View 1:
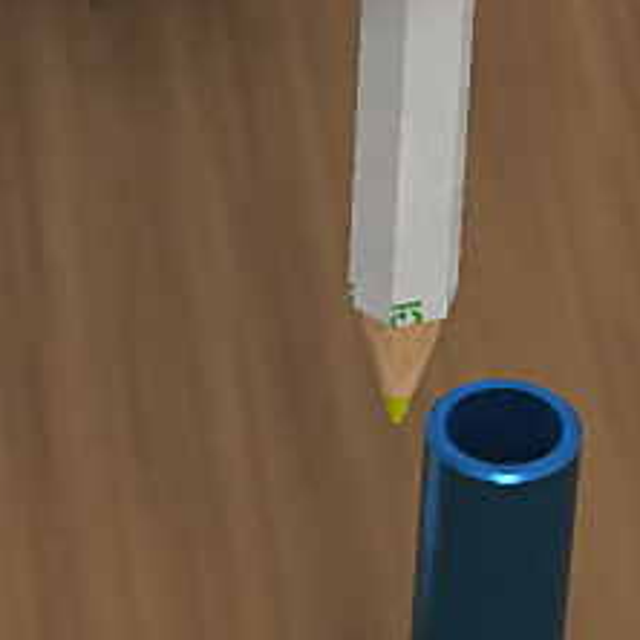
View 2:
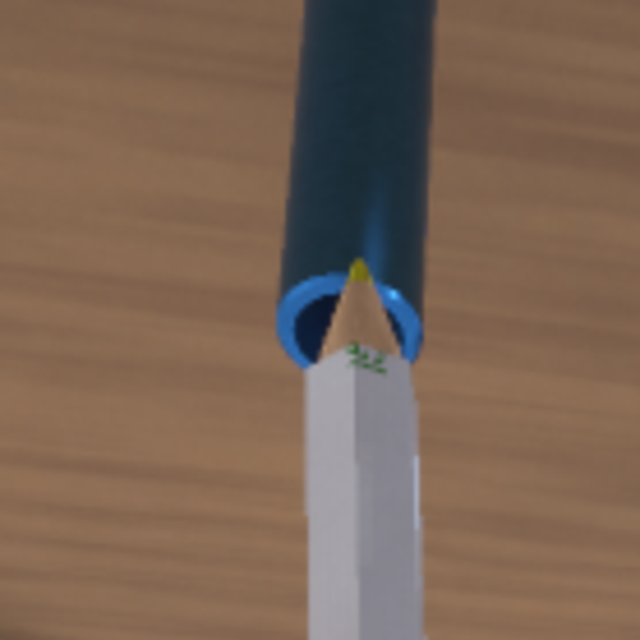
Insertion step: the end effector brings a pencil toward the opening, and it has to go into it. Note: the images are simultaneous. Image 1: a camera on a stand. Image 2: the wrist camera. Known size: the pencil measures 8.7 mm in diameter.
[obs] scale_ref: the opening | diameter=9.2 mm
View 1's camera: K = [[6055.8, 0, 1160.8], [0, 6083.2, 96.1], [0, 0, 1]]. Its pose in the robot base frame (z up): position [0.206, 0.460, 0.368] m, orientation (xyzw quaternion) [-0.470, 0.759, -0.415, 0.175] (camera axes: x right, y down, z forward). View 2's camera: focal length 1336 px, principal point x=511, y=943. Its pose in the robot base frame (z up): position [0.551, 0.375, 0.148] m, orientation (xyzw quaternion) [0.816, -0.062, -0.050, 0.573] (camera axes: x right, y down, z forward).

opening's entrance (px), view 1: x=504, y=426
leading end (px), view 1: x=396, y=419
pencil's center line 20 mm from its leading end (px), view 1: x=407, y=204
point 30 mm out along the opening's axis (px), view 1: x=528, y=117
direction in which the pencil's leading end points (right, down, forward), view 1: [-0.11, 0.83, 0.54]
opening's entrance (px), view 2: x=349, y=337
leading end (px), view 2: x=359, y=263
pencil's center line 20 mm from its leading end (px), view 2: x=364, y=478
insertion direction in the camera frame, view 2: [0.01, -0.94, 0.34]
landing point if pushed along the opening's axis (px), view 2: x=359, y=256
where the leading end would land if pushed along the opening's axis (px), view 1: x=395, y=426

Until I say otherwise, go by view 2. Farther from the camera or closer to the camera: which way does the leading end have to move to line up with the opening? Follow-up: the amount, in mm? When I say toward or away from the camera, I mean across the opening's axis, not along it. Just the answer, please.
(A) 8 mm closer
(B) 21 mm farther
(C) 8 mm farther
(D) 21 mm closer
C

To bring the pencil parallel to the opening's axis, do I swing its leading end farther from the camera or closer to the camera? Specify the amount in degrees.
0°

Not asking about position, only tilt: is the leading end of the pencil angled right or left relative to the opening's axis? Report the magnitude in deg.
4° left

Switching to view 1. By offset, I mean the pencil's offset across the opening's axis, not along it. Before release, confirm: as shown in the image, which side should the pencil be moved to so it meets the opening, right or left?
Right

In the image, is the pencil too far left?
Yes

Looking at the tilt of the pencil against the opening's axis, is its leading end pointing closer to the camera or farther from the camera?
closer

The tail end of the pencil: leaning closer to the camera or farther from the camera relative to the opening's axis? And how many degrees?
4° farther
